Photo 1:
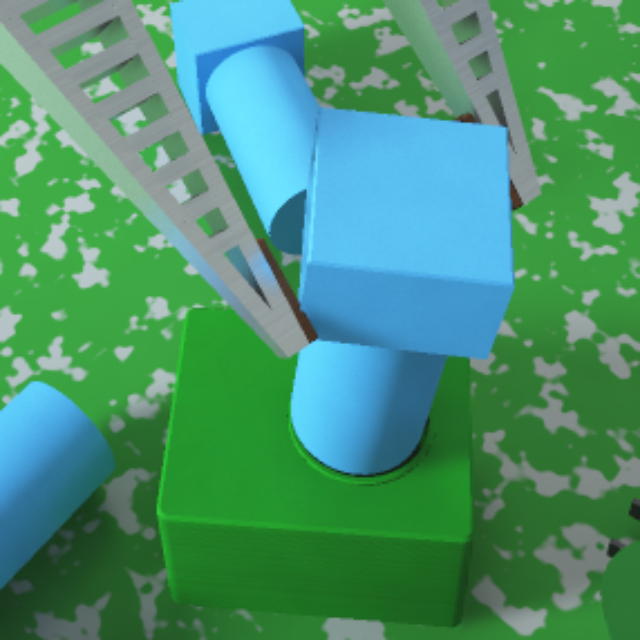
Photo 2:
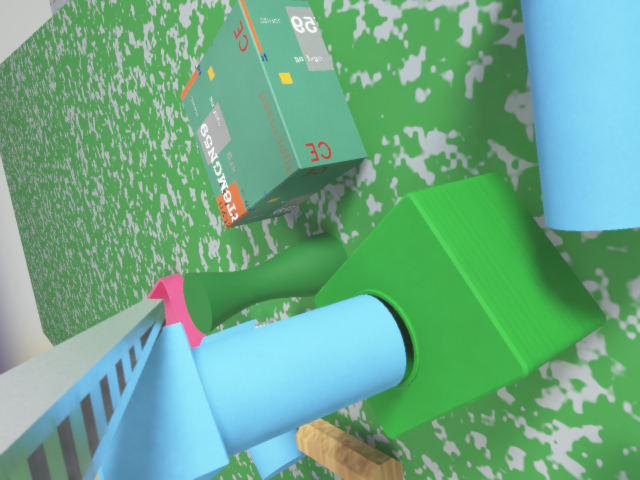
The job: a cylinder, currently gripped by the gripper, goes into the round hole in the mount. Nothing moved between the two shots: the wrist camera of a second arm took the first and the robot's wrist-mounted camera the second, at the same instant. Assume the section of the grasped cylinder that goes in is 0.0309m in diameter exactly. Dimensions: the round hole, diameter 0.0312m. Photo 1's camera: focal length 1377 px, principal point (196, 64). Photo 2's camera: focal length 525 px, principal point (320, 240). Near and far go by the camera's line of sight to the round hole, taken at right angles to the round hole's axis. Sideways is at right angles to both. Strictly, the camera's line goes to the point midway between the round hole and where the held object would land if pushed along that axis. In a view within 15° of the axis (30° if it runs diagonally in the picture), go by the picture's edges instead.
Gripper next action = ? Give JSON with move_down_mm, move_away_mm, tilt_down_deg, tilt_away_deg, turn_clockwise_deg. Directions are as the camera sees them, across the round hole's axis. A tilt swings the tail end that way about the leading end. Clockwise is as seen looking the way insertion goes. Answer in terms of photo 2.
{"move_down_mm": 0.2, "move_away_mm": 1.0, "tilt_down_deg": 4, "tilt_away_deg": -7, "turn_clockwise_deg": 0}
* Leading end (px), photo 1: (357, 411)
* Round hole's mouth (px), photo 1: (361, 416)
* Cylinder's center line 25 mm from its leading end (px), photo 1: (370, 358)
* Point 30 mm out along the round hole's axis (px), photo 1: (363, 341)
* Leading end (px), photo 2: (375, 340)
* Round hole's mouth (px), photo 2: (378, 339)
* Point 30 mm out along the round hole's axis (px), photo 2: (305, 373)
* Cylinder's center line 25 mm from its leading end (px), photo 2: (308, 365)
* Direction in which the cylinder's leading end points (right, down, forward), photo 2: [0.86, -0.21, 0.47]
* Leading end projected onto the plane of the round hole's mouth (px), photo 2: (380, 338)
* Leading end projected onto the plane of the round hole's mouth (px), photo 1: (356, 416)
